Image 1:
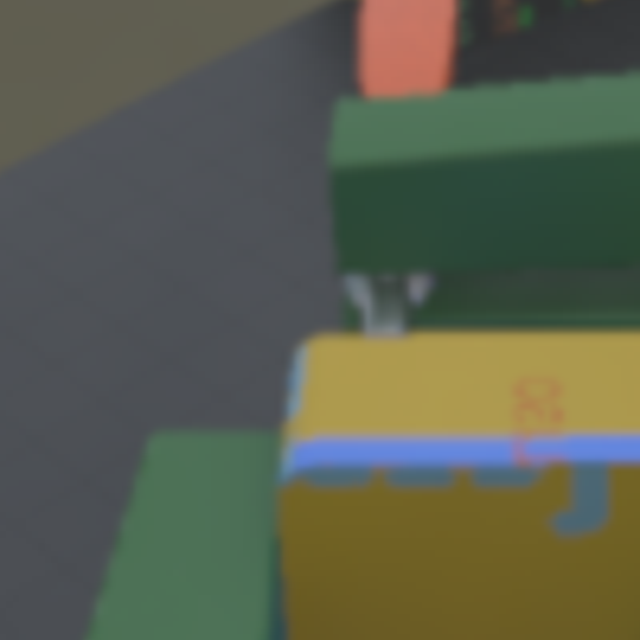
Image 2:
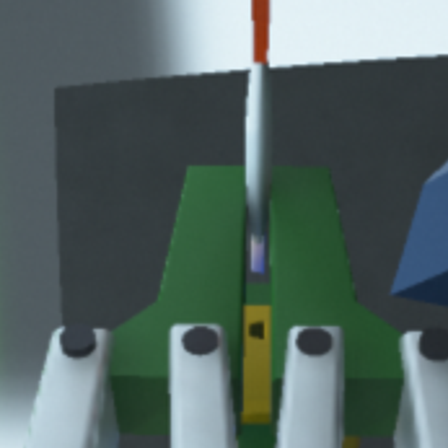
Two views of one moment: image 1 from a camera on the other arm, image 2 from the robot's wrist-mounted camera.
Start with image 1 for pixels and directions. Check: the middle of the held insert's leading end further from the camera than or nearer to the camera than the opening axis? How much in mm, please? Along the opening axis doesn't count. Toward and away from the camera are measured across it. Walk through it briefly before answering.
Image 1: leading end at (385, 344), opening at (416, 440)
Image 2: leading end at (257, 265), opening at (257, 329)
Let g be the gap along the axis, d the offset away from image 1's camera, and s the offset to the right in image 1
s ≈ -2.5 mm
In image 1 it looks 6.7 mm out along the axis: 0.56 g - 0.83 d - 0.01 s = 6.7
In image 2 it looks 10.7 mm out along the axis: 0.72 g + 0.07 d - 0.69 s = 10.7
Solving: g = 12.4 mm, d = 0.3 mm
Answer: 0.3 mm further
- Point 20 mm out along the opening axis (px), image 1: (422, 288)
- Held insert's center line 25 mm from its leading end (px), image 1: (396, 182)
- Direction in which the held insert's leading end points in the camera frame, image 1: [0.01, 0.59, -0.81]
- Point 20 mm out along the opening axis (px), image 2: (257, 238)
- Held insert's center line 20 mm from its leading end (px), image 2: (259, 165)
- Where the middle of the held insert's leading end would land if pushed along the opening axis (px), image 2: (257, 319)
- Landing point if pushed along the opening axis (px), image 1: (378, 442)
